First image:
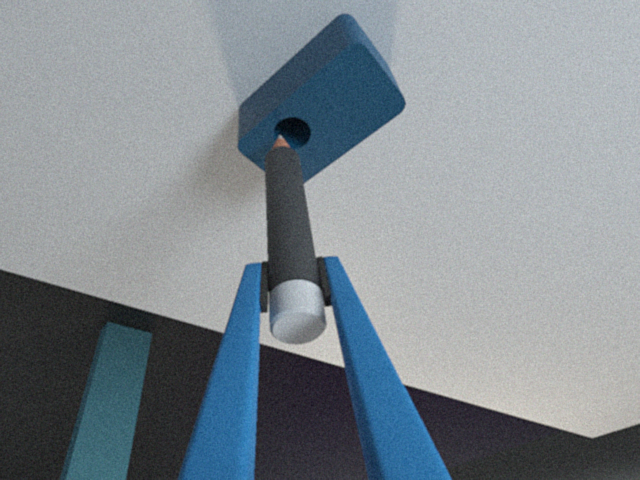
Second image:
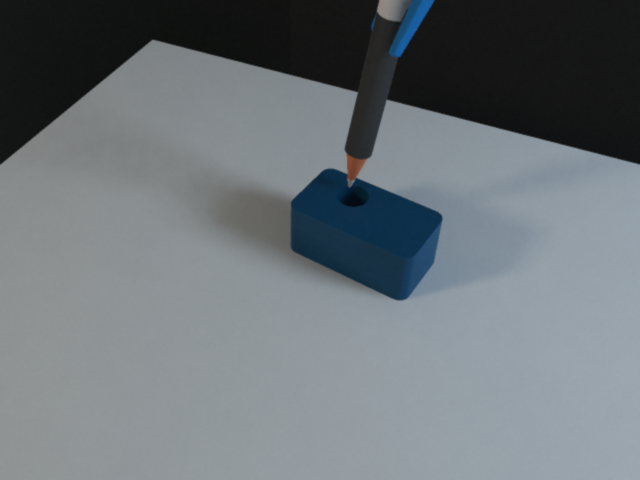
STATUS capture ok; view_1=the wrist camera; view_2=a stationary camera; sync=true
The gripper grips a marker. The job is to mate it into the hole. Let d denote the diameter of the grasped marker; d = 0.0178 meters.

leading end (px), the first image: (279, 136)
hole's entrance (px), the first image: (292, 133)
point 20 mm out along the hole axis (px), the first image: (294, 155)
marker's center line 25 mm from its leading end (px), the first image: (282, 158)
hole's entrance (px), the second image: (352, 196)
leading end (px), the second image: (349, 186)
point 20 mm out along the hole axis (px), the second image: (354, 171)
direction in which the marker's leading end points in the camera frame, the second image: [-0.17, 0.73, 0.66]
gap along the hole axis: 2 mm
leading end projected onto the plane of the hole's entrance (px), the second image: (349, 189)
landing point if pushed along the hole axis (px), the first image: (279, 134)
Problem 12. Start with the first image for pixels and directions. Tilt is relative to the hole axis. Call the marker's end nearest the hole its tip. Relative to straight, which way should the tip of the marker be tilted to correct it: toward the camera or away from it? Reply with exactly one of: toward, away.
toward
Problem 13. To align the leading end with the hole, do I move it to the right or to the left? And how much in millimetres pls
7 mm right
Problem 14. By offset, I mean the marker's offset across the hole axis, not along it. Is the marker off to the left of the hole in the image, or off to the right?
It's off to the left.
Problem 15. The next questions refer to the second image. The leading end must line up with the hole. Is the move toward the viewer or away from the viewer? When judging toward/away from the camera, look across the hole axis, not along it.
toward
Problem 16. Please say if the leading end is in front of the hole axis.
no
